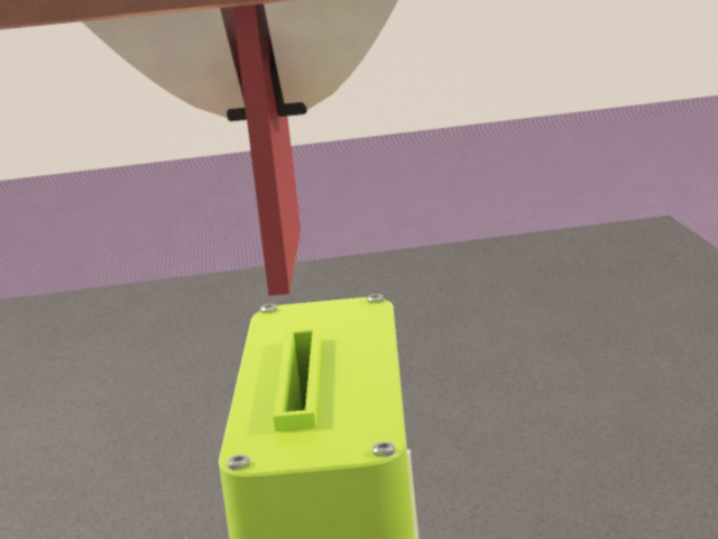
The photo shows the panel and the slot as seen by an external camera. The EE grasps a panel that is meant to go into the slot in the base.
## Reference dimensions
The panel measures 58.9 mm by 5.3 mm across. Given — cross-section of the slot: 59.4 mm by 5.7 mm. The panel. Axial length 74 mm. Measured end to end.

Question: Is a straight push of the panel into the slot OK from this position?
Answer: Yes. It's lined up and straight, so guide it straight in.
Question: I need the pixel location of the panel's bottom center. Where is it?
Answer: [286, 260]
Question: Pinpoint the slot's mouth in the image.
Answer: [298, 367]
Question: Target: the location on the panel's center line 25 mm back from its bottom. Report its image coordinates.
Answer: [275, 170]
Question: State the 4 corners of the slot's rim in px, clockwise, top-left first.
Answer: [293, 331], [312, 329], [305, 409], [282, 411]
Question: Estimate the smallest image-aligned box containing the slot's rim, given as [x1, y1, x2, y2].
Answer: [282, 329, 312, 411]
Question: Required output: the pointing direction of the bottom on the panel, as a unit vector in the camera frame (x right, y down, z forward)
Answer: [0.10, 0.95, 0.29]
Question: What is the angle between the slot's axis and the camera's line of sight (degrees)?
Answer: 68.8
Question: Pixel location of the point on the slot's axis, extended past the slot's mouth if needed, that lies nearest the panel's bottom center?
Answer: [286, 260]
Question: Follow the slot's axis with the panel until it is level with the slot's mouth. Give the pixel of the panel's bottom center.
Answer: [298, 367]
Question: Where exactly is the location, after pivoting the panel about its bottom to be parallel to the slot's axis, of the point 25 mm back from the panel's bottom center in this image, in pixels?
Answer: [275, 169]
